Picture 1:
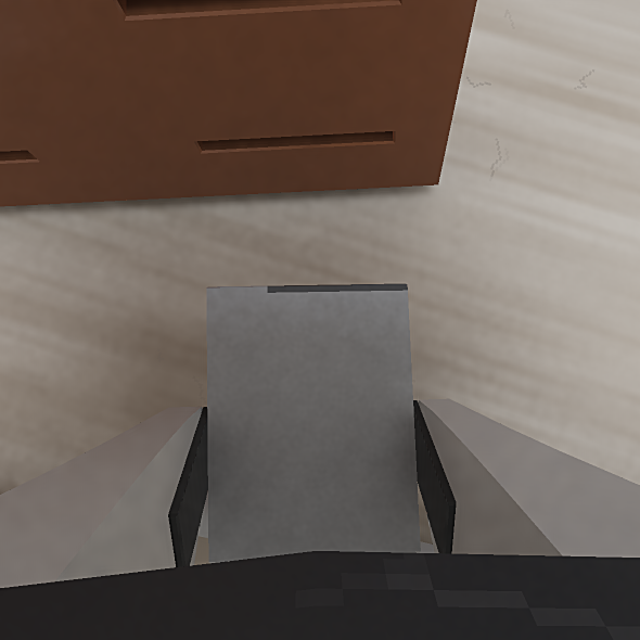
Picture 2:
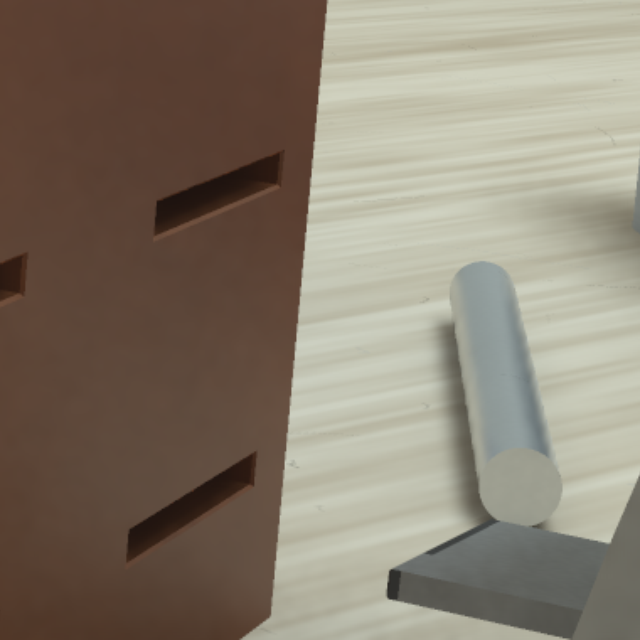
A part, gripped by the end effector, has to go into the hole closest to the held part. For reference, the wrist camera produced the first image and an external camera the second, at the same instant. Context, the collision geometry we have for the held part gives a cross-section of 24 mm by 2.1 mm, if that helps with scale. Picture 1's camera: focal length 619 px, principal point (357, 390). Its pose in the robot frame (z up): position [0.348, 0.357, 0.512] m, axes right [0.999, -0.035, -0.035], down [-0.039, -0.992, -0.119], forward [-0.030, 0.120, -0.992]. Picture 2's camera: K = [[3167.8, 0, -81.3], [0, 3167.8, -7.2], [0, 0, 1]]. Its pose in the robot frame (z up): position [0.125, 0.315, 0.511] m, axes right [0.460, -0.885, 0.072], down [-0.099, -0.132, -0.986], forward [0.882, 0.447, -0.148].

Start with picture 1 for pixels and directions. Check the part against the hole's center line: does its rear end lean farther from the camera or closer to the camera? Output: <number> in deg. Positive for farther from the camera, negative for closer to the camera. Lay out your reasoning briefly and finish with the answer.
If it were straight, the part would be seen about 74° from end-on
It's seen about 73° from end-on
Its rear end leans 74 - 73 = 1° closer to the camera, so its leading end points farther from the camera
Final answer: -1
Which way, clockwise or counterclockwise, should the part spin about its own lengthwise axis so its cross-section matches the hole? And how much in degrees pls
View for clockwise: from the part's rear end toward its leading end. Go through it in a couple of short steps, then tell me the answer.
Across its leading end, its midline runs from (207, 288) to (406, 285)
Matched to the hole, that would run from (210, 291) to (407, 282)
So it's rolled about 6° clockwise
Final answer: 6° counterclockwise
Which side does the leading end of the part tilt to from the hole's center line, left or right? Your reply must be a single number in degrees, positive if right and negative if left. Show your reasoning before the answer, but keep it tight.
Leading end at (308, 287)
30 mm back along its center line: (315, 539)
If it were straight, that would be at (314, 539)
The difference has a component of 0.7 px right
At about 8.68 px/mm, that's 0.7 / 8.68 = 0.1 mm
Its rear end leans asin(0.1 / 30) = 0° that way
Final answer: 0
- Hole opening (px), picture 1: (295, 142)
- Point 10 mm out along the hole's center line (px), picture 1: (297, 219)
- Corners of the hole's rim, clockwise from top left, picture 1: (196, 142), (393, 132), (393, 142), (202, 152)
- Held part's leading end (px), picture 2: (439, 556)
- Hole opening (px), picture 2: (194, 507)
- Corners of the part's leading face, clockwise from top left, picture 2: (388, 568), (488, 518), (485, 545), (384, 598)
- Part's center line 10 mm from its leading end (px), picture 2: (574, 585)
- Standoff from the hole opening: 18.7 mm
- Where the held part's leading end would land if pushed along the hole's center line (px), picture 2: (199, 503)
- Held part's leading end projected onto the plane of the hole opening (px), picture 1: (304, 142)
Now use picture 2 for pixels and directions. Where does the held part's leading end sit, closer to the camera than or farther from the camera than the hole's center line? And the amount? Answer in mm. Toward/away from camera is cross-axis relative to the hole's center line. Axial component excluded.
1.0 mm farther
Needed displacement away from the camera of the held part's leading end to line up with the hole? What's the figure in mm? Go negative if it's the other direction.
-1.0
